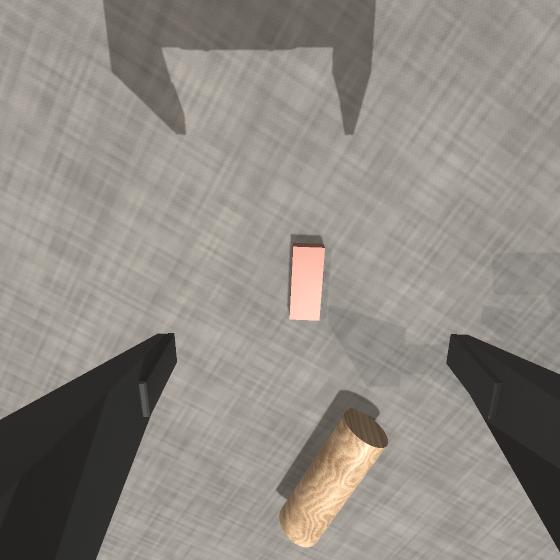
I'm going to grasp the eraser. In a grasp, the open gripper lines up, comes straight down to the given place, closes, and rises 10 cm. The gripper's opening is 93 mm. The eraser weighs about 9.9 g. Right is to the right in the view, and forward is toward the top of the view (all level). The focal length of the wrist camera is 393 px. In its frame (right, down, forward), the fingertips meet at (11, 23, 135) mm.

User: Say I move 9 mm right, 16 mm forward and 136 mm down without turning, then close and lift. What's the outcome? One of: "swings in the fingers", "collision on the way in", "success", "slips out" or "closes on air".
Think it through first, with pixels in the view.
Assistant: Open fingertips: (241, 226) and (382, 226)
Their height above the table: 6 mm
Way in: clear.
Between the pads: nothing. They close 7 mm to the side of it.
Answer: closes on air
